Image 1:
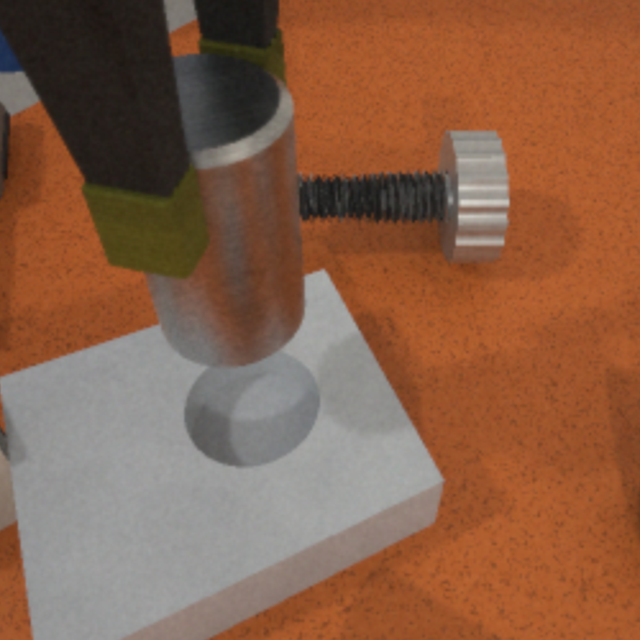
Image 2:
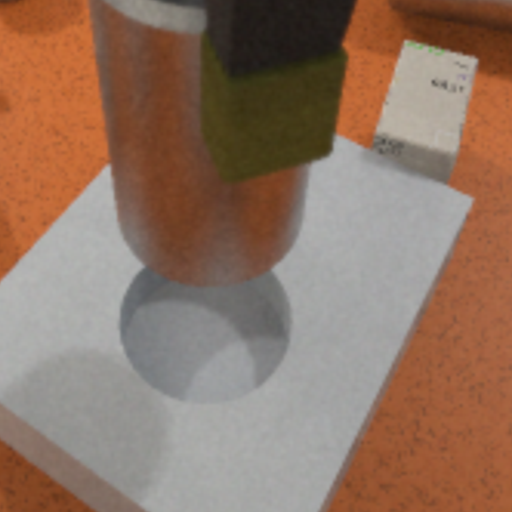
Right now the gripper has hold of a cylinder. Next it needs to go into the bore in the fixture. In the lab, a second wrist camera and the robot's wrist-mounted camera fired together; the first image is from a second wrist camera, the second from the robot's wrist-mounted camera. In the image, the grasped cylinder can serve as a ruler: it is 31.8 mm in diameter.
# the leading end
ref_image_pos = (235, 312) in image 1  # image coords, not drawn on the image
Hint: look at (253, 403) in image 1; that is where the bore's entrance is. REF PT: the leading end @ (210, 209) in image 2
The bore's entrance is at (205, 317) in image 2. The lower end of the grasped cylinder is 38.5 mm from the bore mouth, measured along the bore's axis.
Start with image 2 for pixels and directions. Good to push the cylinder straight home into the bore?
Yes. It's lined up and straight, so slide it straight in.
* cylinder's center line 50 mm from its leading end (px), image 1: (203, 137)
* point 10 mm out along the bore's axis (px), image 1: (249, 383)
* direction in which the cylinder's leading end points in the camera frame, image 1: [-0.07, 0.70, 0.71]
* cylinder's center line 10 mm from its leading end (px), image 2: (210, 174)
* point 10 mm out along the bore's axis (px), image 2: (205, 292)
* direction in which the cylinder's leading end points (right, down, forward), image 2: [0.00, 0.72, 0.69]
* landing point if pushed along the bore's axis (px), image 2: (209, 318)
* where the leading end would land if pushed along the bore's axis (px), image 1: (251, 401)
